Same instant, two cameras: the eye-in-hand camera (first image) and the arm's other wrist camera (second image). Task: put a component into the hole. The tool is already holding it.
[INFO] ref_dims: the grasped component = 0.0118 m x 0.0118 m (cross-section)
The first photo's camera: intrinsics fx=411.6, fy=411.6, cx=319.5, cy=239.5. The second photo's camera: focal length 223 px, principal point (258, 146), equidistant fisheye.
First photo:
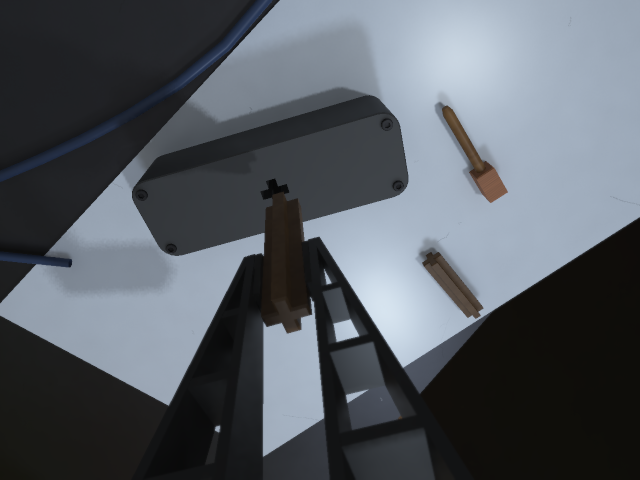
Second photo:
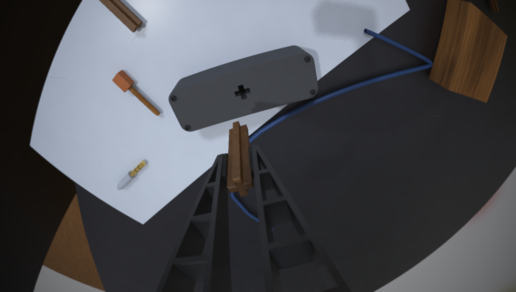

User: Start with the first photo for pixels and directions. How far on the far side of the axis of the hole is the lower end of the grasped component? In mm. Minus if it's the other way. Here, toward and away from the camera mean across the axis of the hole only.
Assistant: -11.2

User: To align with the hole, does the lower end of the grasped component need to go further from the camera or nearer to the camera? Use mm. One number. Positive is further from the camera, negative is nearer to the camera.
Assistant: +11.2

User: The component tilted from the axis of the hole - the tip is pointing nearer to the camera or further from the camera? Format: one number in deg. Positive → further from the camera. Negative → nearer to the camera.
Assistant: -2.3

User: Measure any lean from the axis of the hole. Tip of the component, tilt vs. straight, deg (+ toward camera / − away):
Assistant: 2.3°

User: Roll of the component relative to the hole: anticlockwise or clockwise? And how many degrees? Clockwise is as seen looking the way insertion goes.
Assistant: 1.2° anticlockwise

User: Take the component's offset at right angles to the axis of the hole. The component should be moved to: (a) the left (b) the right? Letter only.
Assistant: a
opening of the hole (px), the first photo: (274, 192)
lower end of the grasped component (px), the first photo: (283, 206)
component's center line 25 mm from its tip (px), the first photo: (284, 246)
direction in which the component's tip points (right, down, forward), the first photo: [-0.09, -0.55, 0.83]
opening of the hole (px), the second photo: (242, 92)
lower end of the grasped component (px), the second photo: (238, 128)
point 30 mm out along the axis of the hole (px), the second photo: (244, 108)
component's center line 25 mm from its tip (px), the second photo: (239, 150)
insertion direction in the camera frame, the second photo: [-0.10, -0.58, 0.81]
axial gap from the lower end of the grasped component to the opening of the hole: 37.2 mm
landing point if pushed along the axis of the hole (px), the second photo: (237, 105)
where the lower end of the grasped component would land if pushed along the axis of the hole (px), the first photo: (283, 168)

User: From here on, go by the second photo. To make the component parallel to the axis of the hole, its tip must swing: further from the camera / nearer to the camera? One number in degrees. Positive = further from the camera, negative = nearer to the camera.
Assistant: -2.3

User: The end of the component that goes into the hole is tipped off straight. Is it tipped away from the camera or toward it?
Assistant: away
